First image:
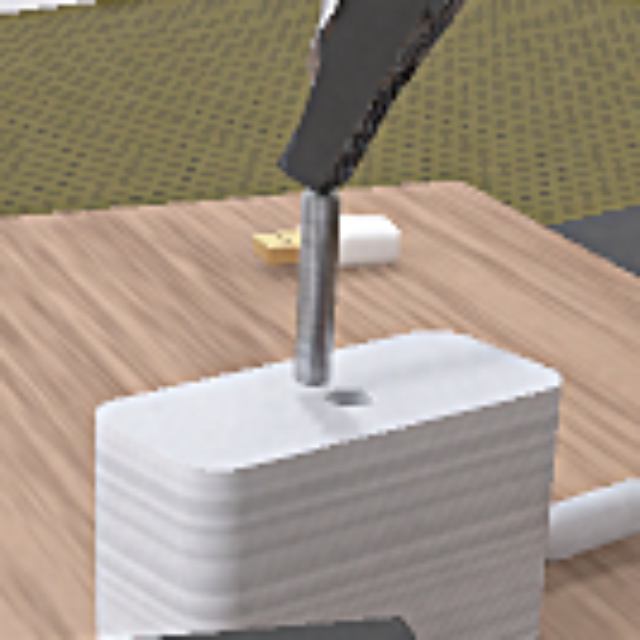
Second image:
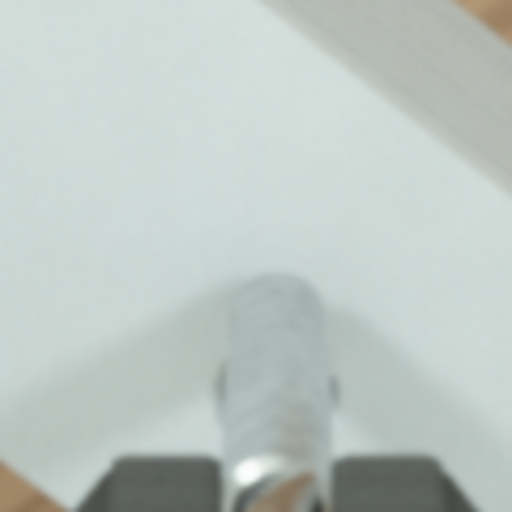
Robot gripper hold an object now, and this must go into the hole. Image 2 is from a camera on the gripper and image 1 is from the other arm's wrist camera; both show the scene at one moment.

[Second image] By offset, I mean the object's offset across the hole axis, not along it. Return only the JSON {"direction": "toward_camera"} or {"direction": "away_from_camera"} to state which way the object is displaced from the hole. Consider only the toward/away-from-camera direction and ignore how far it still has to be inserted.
{"direction": "toward_camera"}
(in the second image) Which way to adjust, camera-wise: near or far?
Far.
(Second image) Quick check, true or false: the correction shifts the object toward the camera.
False
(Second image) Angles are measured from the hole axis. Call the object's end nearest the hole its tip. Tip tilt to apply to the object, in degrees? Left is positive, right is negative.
-2.5°
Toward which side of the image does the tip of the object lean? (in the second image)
Left
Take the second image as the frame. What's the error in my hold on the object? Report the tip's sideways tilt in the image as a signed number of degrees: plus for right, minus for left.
-2.5°
